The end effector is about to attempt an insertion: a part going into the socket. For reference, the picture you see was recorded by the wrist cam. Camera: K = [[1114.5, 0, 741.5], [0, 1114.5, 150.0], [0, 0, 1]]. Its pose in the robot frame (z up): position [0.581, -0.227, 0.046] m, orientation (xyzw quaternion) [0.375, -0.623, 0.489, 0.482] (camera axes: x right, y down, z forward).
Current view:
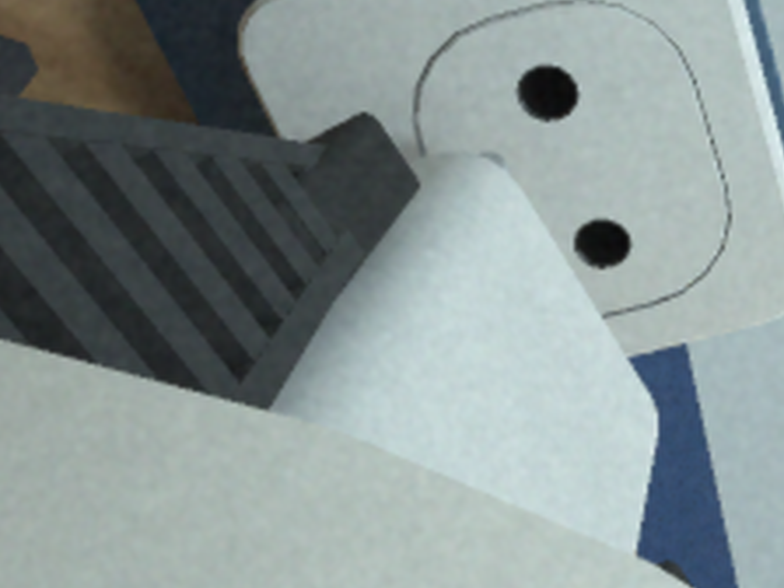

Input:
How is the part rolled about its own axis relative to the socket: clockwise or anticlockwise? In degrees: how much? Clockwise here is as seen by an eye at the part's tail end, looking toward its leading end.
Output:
anticlockwise, 13.2°
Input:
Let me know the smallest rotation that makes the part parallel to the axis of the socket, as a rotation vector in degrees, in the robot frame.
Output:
[3, 1, 7]
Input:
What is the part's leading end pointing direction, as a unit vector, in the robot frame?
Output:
[0.08, -1.00, 0.06]
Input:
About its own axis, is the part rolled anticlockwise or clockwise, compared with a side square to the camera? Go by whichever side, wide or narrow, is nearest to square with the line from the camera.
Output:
clockwise
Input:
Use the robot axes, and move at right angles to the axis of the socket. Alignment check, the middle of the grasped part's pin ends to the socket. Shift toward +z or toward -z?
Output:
+z
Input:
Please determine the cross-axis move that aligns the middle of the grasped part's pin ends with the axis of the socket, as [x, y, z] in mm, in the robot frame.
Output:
[3.9, 0.8, 4.9]
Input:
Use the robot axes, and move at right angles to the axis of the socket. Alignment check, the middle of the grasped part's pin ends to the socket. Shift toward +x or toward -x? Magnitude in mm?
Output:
+x, 3.9 mm
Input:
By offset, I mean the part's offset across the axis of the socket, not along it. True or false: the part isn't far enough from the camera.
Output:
False
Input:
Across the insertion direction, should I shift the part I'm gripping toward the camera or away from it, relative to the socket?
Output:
I should shift it toward the camera.
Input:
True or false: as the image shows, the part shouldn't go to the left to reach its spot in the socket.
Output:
True
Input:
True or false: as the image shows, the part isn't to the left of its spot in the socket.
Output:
False
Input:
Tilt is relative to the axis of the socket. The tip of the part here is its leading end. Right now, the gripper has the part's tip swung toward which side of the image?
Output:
Right
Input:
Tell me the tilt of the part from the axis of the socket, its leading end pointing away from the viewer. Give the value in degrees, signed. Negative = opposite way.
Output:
4.9
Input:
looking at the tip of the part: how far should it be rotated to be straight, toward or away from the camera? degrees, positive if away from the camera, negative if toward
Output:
-4.9°
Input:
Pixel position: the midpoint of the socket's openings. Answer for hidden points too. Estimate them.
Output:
(576, 171)
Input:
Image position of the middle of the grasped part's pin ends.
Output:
(537, 245)
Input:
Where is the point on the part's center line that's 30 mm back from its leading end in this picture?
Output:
(459, 400)
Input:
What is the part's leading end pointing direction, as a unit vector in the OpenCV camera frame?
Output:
[0.03, -0.33, 0.94]
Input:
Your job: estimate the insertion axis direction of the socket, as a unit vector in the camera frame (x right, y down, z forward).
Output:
[-0.06, -0.43, 0.90]
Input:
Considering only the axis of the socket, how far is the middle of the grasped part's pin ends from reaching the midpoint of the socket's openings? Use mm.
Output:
7.0 mm
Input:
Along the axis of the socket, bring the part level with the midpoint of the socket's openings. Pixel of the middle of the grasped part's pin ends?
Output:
(544, 213)
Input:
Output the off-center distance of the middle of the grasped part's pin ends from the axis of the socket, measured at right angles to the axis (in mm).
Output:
6.4 mm
